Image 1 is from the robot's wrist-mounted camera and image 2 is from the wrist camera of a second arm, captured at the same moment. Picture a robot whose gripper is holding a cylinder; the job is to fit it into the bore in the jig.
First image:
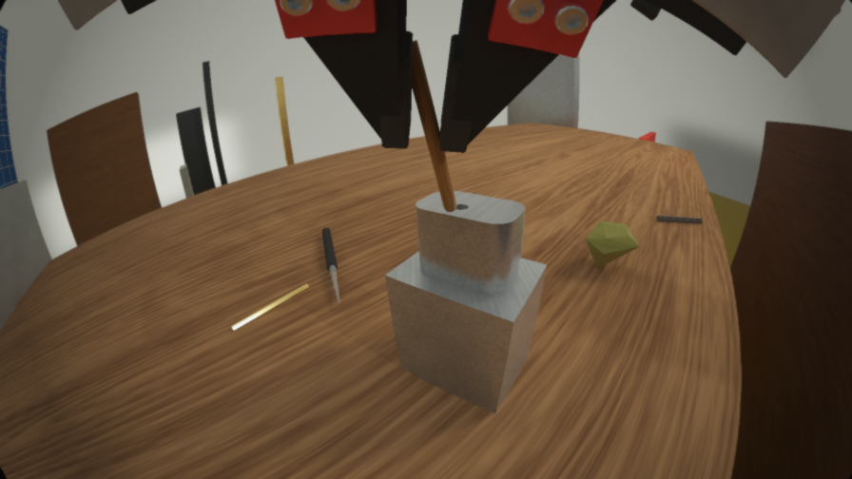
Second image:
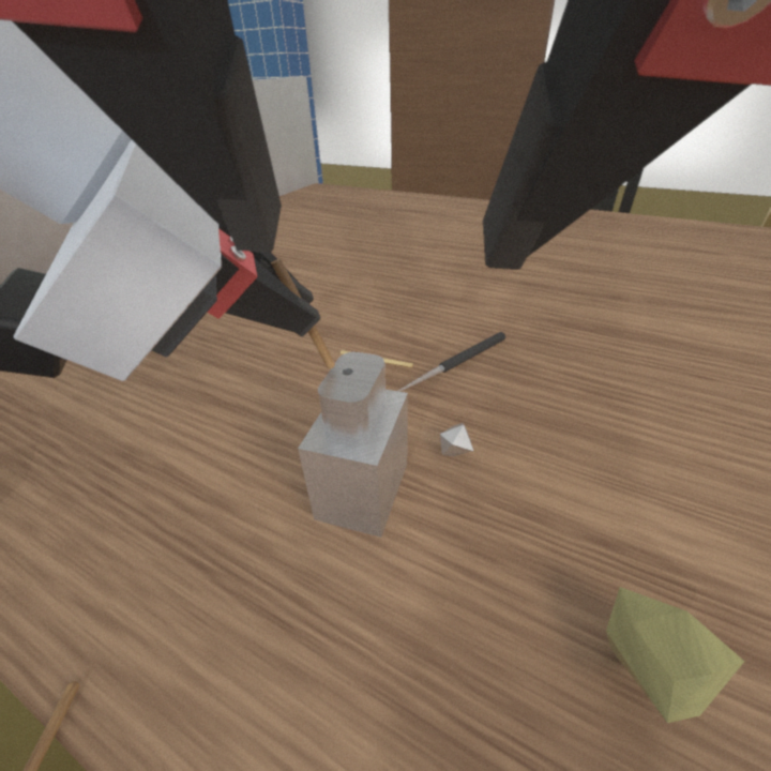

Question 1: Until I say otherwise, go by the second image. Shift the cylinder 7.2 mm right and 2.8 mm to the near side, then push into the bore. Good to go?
Not yet. Swing the cylinder's upper end 19° right and 8° to the near side, pivoting on its bottom. Then make that move, and push it straight in.
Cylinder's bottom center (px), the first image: (451, 210)
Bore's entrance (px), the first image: (460, 206)
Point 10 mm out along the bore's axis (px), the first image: (460, 180)
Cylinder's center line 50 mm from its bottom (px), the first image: (414, 65)
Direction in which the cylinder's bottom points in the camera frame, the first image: [0.23, 0.70, 0.68]
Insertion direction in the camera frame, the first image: [0.05, 0.89, 0.45]
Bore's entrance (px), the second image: (347, 371)
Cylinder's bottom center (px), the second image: (332, 367)
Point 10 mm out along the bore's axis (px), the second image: (345, 354)
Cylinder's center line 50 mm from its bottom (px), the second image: (283, 275)
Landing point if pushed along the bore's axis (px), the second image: (332, 369)
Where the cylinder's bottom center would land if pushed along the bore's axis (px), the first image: (451, 213)
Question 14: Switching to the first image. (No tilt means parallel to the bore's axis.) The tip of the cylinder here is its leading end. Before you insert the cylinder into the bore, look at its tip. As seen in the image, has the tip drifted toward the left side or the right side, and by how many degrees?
The right side, 9 degrees
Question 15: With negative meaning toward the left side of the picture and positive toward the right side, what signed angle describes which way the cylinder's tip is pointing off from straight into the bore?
+9°
